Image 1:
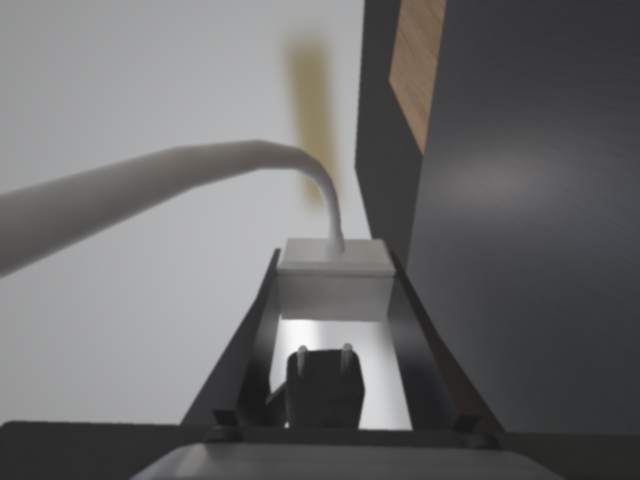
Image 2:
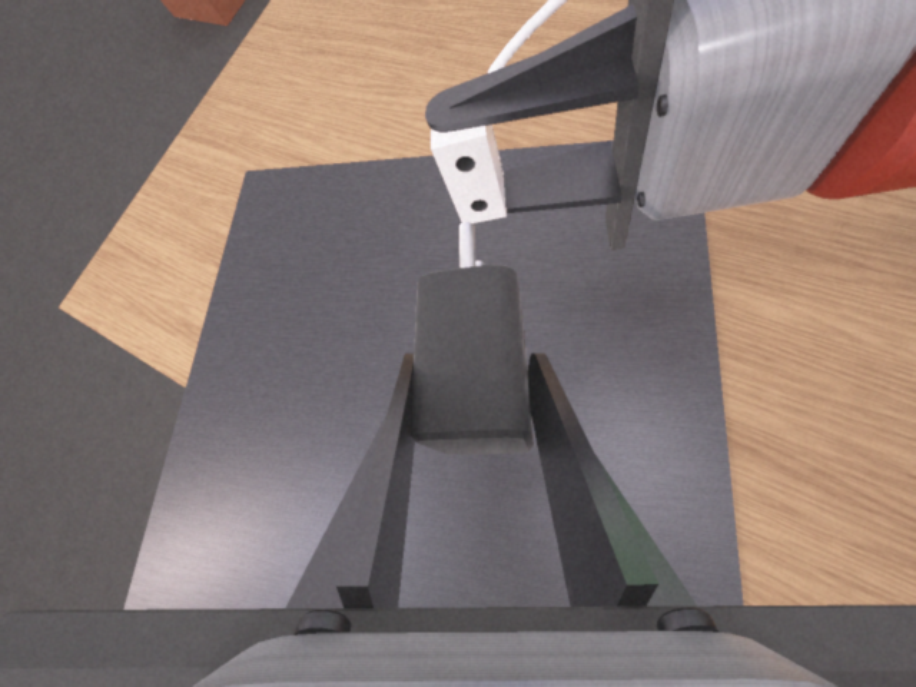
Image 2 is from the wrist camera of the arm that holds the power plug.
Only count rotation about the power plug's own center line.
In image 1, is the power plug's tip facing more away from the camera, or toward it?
Toward
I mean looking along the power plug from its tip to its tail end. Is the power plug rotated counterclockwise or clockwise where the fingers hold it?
Clockwise
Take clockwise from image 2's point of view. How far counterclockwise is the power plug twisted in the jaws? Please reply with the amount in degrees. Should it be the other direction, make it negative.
12.4
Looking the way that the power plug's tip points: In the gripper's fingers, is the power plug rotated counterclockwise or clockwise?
Counterclockwise
